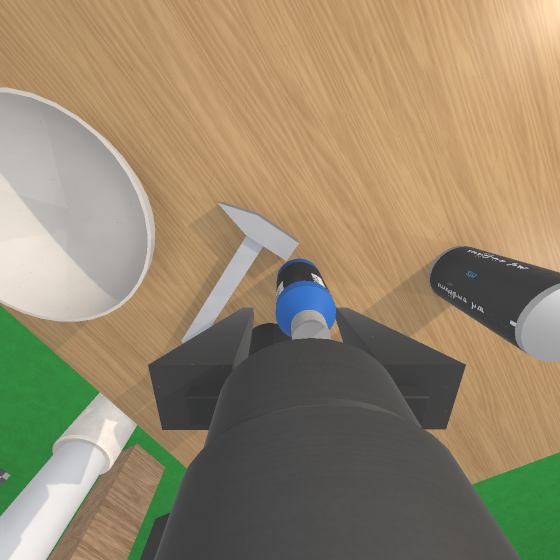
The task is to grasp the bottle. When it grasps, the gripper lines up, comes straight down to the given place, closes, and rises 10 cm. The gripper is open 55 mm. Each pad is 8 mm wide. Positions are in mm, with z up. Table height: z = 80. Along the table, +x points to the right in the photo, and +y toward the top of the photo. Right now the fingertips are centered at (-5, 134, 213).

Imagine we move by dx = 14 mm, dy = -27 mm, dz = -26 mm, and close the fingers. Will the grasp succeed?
Yes.

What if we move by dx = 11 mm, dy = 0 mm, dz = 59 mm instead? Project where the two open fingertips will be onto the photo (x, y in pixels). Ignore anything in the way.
(264, 374) and (388, 374)

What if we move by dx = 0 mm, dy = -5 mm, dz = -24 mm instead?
(257, 304) and (328, 304)

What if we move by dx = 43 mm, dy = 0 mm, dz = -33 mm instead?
(312, 293) and (381, 293)

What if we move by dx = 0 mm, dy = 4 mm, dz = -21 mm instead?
(256, 295) and (330, 295)
